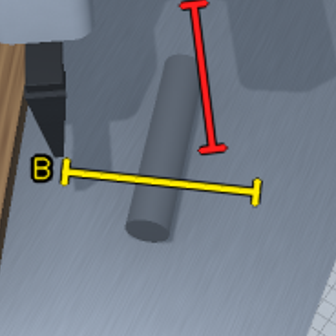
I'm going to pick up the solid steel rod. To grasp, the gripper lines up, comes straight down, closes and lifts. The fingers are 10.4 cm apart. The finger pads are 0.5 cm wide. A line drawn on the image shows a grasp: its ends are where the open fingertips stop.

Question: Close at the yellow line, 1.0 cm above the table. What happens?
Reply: It's held firmly, and lifts cleanly.
